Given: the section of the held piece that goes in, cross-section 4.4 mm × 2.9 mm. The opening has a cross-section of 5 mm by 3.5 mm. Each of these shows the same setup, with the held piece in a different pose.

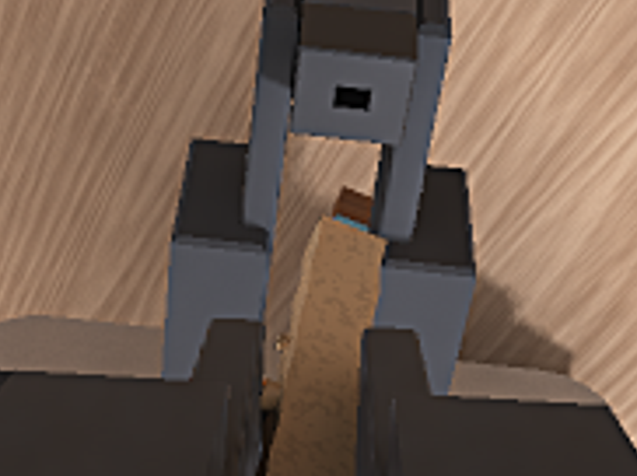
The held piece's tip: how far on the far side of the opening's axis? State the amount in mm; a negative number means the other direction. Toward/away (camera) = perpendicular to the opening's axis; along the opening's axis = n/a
1.4

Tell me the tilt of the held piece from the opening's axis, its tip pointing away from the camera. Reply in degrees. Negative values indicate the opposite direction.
8

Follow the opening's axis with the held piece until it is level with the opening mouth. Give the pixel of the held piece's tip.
(356, 106)

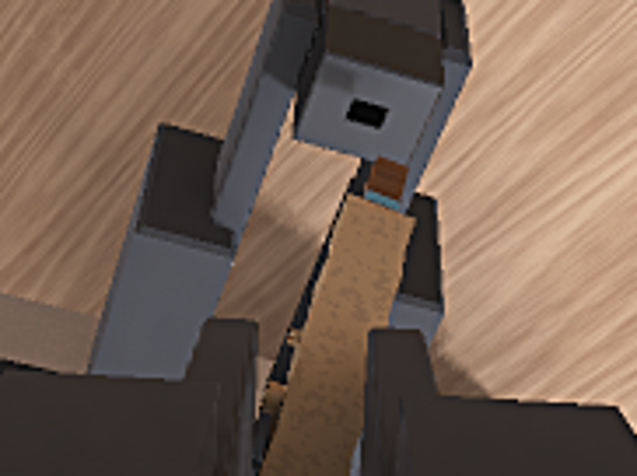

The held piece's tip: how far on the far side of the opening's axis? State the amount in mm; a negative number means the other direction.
0.2

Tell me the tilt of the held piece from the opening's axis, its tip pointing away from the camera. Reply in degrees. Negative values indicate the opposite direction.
0

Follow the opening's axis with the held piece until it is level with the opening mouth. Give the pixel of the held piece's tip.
(389, 115)

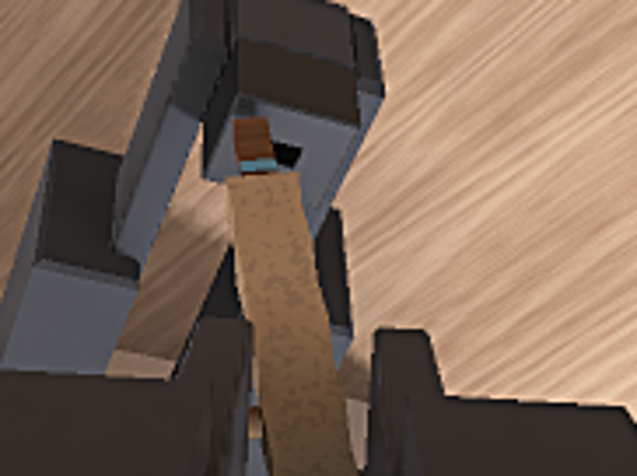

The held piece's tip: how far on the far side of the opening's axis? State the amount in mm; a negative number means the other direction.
-7.0

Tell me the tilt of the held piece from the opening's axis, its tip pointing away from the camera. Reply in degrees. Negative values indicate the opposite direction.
-5

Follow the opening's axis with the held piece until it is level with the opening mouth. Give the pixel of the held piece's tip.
(249, 114)

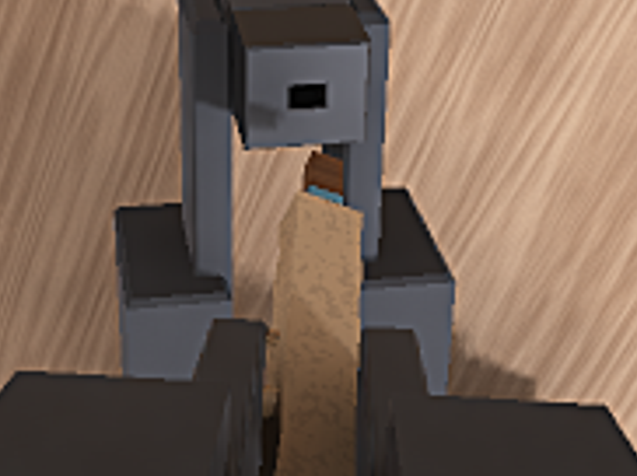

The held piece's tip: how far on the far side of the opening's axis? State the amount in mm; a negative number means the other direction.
5.0

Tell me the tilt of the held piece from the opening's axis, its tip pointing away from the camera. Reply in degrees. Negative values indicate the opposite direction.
-3

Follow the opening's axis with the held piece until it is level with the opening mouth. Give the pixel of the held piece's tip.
(310, 129)

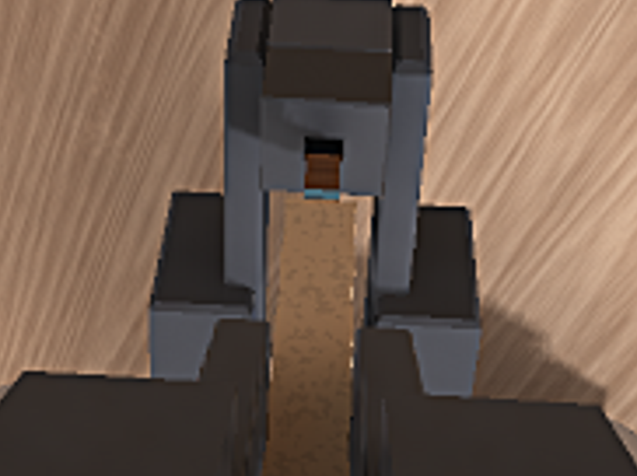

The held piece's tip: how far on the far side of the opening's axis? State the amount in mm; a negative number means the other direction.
0.0

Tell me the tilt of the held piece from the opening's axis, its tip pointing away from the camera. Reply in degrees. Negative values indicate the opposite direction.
0

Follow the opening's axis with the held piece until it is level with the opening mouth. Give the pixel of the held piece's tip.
(324, 149)

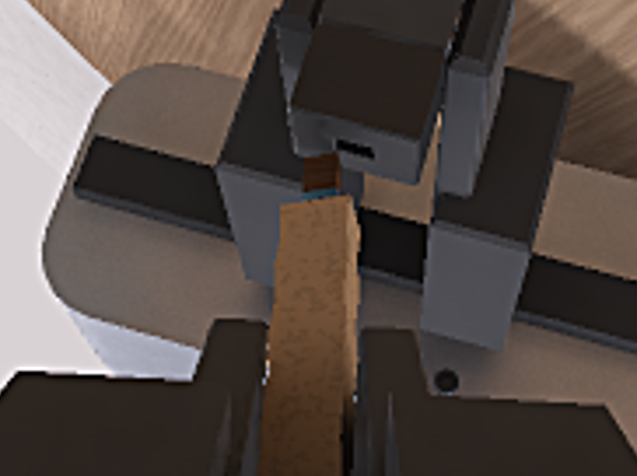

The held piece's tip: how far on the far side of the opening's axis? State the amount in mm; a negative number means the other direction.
4.2

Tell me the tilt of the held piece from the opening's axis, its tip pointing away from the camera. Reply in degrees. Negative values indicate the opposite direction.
33

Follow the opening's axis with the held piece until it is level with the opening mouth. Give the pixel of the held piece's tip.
(327, 152)

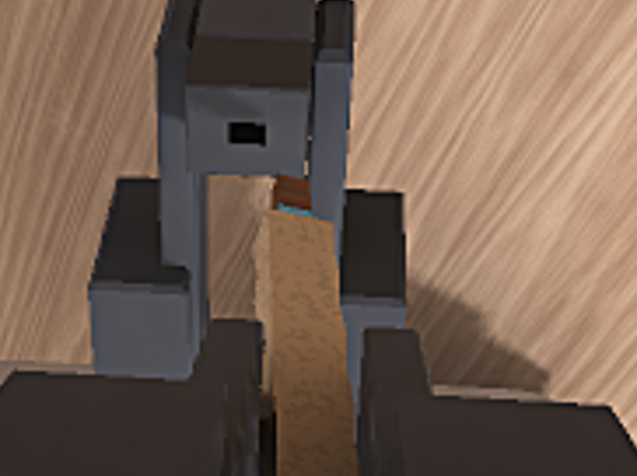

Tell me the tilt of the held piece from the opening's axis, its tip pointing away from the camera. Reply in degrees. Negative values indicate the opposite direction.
6

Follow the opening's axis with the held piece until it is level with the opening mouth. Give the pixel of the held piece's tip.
(294, 136)
